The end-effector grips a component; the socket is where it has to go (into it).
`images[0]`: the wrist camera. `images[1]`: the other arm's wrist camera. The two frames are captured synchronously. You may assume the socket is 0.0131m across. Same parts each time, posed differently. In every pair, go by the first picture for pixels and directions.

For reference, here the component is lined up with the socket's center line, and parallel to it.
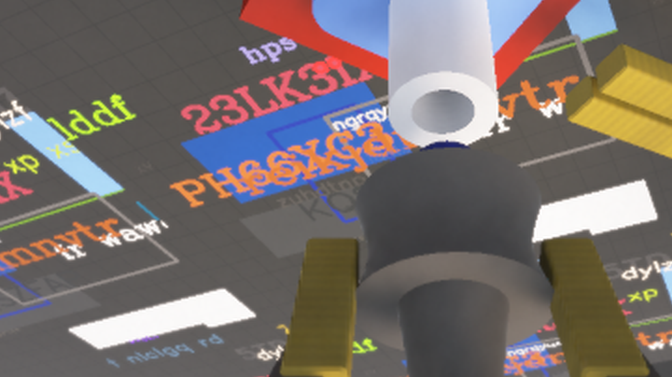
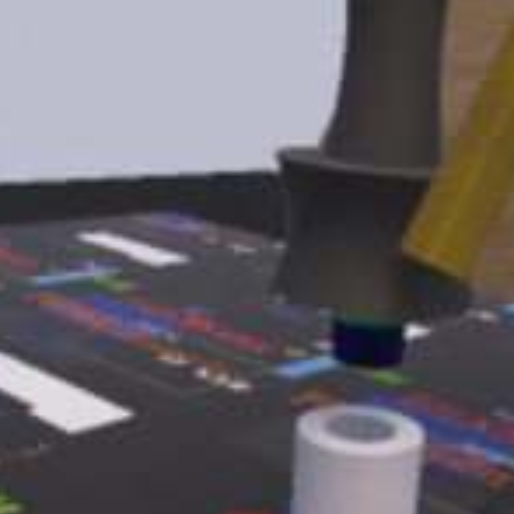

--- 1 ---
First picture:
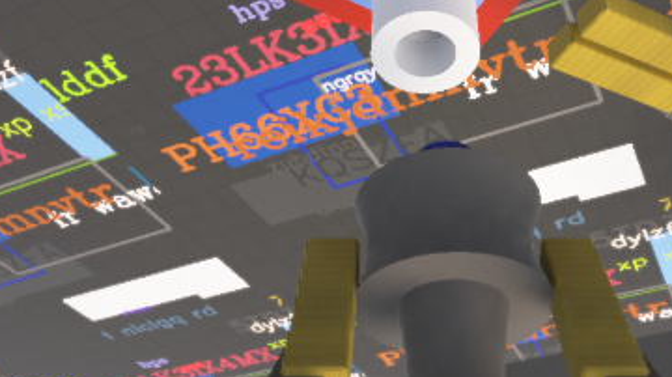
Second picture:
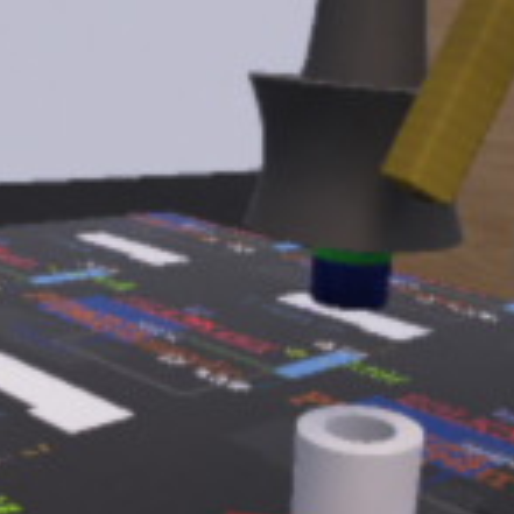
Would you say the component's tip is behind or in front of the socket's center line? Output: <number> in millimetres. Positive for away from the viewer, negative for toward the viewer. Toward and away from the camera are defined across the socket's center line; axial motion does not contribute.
6.1
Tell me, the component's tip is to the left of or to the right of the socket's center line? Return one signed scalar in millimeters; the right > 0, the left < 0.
3.2
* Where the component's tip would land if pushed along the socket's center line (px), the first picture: (441, 75)

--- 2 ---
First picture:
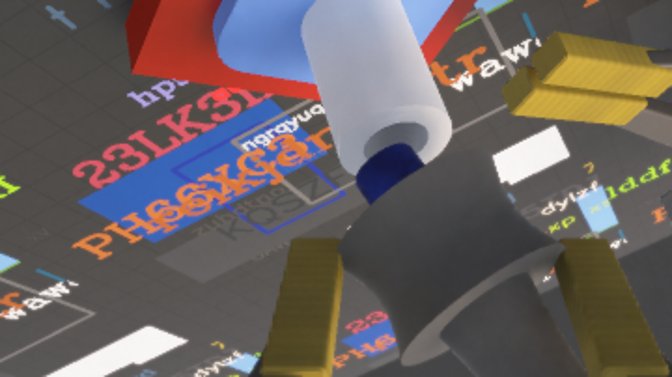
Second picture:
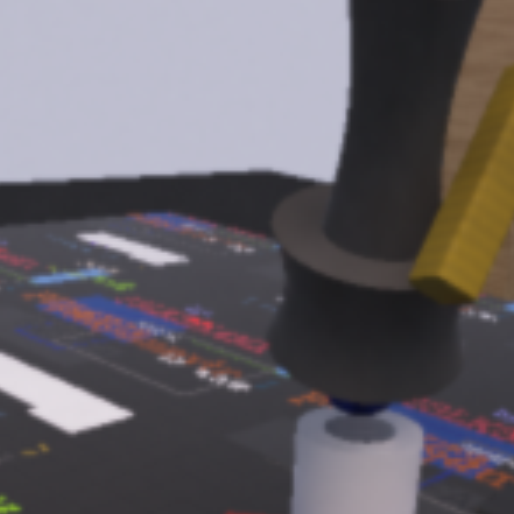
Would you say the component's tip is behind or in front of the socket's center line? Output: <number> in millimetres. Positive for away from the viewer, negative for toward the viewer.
-2.0
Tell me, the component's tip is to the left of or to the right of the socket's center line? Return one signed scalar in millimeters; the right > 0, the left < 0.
-3.8
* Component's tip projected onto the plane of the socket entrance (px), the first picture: (375, 145)
